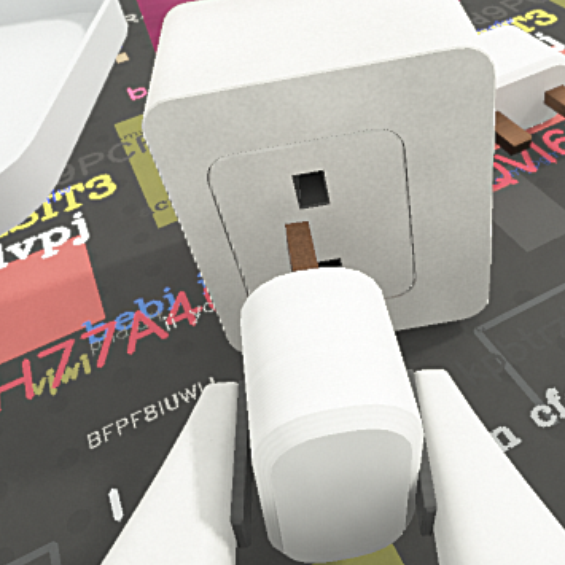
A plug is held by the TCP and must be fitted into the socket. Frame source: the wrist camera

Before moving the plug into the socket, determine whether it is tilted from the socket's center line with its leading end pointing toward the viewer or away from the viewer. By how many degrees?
1° away

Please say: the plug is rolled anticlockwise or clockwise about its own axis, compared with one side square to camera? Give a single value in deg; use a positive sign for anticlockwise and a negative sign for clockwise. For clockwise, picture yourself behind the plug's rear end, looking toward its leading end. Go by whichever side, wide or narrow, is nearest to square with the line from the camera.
-4

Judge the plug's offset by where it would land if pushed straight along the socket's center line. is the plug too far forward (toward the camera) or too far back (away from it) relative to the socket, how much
too far back, 3.6 mm

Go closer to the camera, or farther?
Closer.

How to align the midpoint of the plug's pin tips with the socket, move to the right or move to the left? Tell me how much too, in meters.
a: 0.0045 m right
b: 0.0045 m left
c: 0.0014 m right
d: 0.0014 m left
a

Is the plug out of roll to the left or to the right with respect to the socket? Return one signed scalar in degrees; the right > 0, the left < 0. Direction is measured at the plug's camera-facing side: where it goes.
7

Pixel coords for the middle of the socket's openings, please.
(321, 234)

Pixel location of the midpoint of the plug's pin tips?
(301, 278)

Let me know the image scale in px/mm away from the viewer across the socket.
3.9

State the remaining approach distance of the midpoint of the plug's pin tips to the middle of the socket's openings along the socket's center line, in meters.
0.0073 m

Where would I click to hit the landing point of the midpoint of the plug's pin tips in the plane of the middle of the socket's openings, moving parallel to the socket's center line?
(298, 250)

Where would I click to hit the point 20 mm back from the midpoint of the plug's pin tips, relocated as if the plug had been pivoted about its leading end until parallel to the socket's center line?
(308, 367)

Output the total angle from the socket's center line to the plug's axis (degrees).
4
